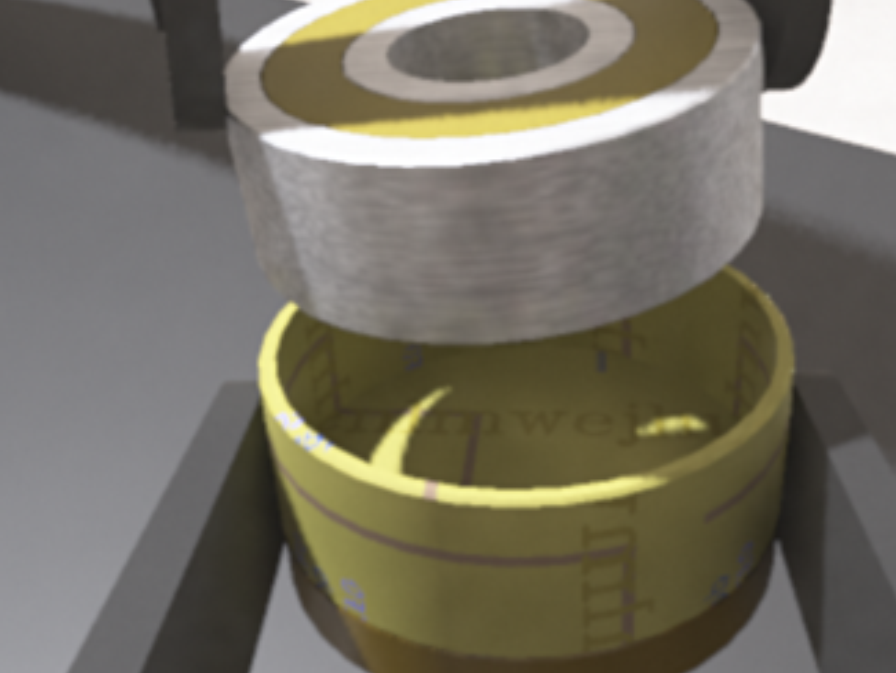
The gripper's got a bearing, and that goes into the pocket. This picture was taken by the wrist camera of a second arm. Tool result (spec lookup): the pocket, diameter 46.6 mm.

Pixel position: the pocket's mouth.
(525, 335)
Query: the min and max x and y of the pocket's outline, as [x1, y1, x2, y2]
[276, 224, 777, 489]
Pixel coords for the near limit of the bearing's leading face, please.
(510, 341)
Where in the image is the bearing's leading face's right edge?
(758, 180)
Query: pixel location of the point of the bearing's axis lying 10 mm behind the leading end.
(495, 104)
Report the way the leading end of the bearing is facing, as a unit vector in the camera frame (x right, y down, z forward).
[0.10, 0.83, 0.55]
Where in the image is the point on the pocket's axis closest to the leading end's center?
(522, 229)
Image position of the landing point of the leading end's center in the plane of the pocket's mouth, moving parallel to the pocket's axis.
(511, 309)
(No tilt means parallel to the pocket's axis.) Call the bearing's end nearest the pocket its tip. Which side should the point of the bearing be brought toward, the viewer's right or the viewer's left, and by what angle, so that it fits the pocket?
The viewer's left, 4°
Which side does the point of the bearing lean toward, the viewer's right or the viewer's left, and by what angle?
The viewer's right, 4°
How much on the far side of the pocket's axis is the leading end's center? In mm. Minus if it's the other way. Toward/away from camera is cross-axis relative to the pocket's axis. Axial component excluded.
4.9
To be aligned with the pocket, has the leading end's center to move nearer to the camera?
Yes
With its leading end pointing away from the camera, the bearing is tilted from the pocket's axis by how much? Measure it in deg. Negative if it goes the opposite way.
1
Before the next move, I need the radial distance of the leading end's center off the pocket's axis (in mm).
5.1
